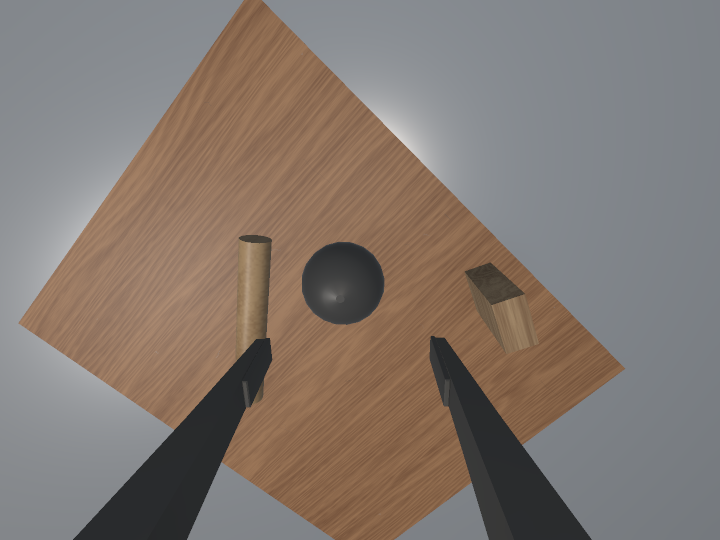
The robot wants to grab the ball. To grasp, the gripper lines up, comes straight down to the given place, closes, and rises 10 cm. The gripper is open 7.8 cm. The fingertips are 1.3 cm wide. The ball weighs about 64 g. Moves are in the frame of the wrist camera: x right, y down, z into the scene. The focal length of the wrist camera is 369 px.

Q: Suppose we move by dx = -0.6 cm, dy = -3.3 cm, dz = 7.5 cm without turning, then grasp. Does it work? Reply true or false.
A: true

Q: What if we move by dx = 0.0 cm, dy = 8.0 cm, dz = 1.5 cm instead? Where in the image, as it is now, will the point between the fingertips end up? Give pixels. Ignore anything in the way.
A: (350, 491)

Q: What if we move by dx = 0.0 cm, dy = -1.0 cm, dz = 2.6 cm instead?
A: (351, 319)
